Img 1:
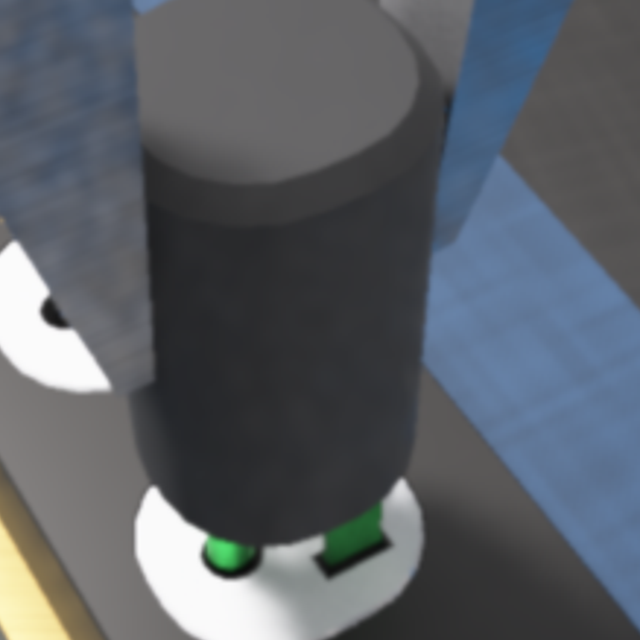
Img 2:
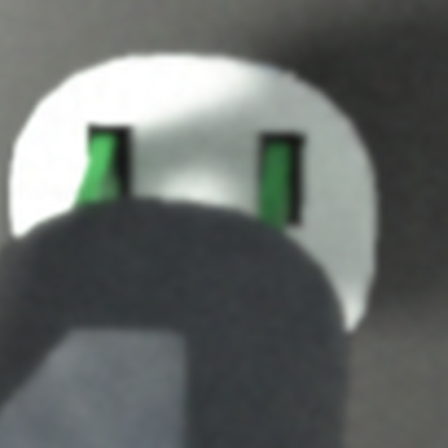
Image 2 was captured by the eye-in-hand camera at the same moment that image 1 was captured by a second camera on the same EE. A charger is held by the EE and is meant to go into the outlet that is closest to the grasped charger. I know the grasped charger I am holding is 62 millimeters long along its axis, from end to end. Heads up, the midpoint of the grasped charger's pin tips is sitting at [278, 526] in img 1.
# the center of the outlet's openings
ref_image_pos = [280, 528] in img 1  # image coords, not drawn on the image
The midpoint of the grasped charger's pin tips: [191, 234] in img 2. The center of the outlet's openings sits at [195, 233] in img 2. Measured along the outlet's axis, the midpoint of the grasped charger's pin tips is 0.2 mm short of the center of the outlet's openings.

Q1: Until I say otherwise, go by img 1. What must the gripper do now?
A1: It's lined up and straight, so push it straight in.
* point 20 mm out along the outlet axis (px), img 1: [275, 416]
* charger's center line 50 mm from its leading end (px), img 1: [265, 189]
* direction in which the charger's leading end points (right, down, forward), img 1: [-0.01, 0.55, 0.83]
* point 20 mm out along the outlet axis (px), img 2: [160, 385]
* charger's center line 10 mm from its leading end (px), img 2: [175, 305]
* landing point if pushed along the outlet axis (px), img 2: [192, 233]
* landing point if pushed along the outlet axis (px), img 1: [278, 527]
